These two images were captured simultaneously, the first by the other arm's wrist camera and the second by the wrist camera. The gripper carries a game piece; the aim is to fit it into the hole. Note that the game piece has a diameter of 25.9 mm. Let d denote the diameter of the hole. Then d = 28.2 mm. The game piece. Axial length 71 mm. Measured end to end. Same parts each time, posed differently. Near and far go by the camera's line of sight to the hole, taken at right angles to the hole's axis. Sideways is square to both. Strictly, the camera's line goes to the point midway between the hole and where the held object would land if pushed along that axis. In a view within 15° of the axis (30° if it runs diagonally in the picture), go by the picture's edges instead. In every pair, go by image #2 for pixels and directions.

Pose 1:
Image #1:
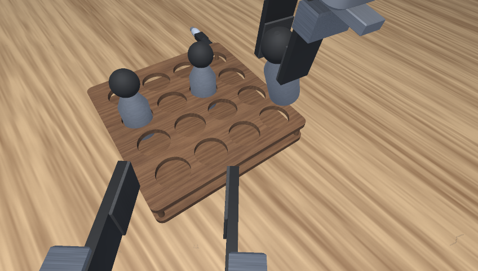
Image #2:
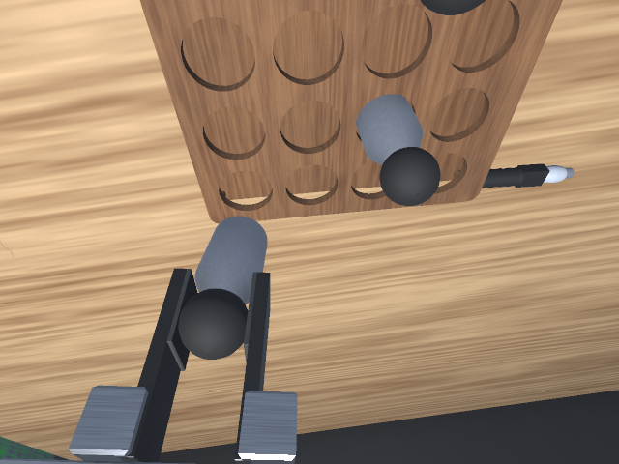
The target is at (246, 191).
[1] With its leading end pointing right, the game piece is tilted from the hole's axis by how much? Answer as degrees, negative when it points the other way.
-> 7
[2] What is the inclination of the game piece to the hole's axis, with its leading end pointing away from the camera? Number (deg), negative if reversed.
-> 21
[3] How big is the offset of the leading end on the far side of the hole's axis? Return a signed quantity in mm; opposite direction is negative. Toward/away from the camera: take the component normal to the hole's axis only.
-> 3.2

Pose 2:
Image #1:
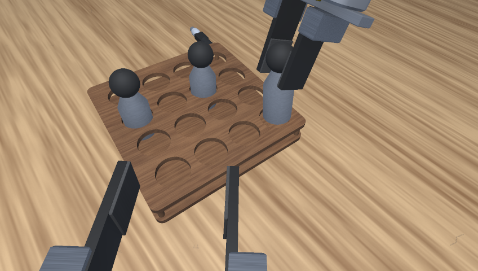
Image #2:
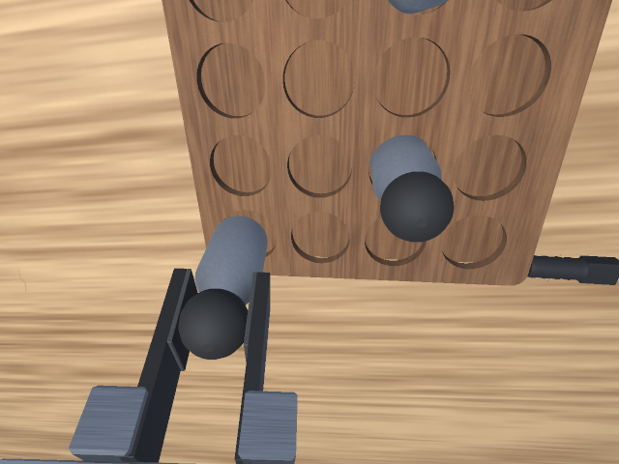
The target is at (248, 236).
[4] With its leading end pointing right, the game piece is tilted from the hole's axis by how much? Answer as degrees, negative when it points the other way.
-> -6
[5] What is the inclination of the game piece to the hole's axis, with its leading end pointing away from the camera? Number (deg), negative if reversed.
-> 5

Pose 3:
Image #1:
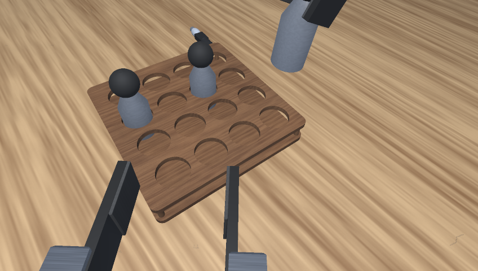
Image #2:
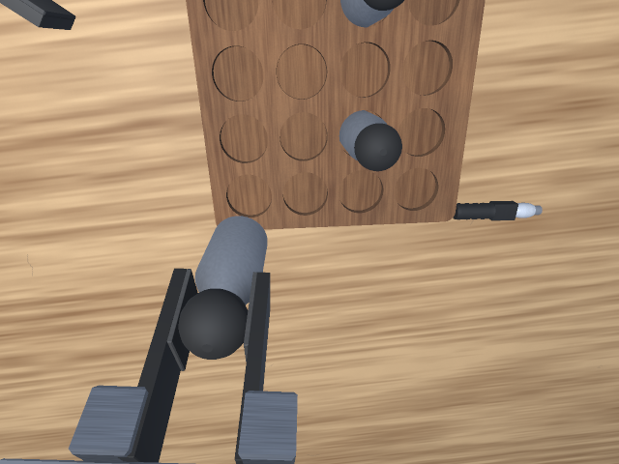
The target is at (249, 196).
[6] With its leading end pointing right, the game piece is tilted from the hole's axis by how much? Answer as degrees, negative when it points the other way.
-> 1
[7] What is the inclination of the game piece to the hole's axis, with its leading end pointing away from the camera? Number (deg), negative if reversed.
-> -4
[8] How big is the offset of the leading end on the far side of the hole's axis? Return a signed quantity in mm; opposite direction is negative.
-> 2.1

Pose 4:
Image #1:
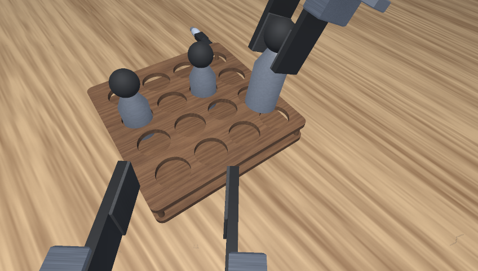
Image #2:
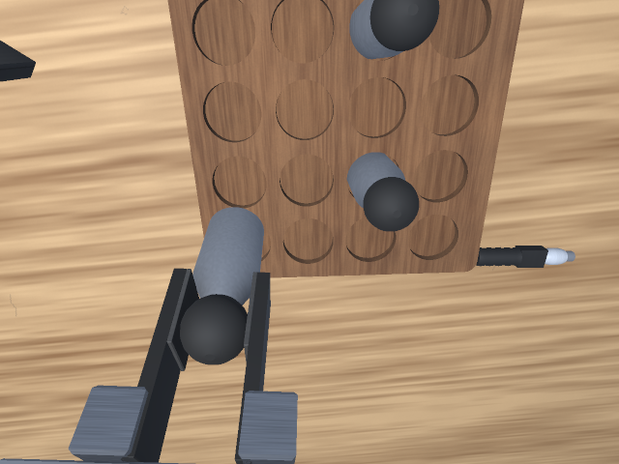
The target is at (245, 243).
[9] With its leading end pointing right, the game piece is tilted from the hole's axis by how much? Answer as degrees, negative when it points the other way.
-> -5
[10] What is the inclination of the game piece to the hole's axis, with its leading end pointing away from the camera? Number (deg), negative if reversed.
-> -10
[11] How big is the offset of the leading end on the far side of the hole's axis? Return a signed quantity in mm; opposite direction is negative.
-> -19.0

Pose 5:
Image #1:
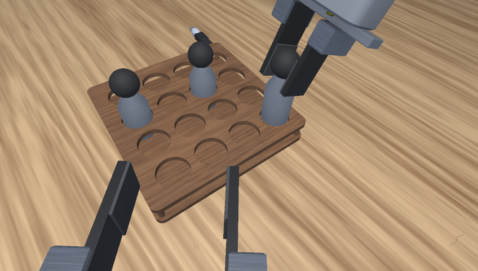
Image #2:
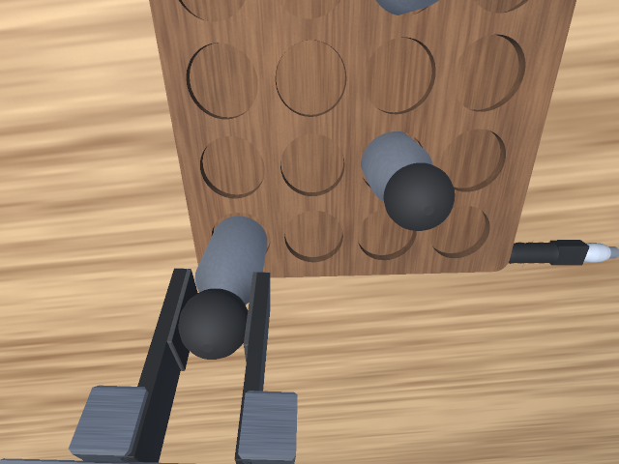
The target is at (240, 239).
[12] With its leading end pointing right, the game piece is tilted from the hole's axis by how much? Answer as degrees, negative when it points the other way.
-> 0
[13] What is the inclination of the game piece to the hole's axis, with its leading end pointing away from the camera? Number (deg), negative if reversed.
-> 0
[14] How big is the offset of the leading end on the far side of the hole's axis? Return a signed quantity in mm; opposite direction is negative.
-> 0.0
